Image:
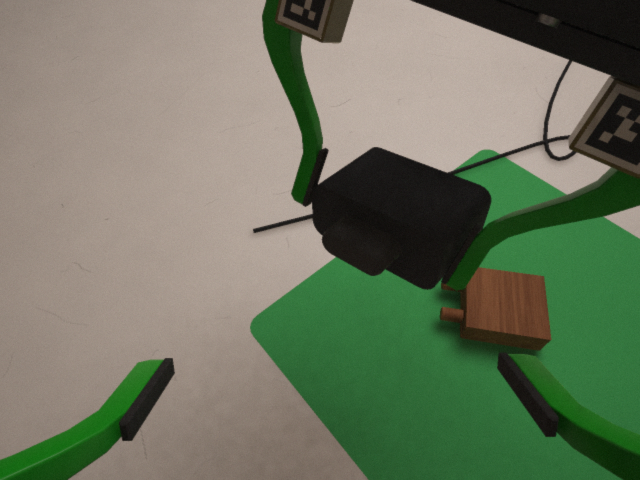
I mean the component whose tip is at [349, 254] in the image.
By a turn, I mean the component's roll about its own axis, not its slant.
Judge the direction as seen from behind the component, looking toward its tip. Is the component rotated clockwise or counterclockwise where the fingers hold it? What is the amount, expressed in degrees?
Clockwise, 11.4 degrees
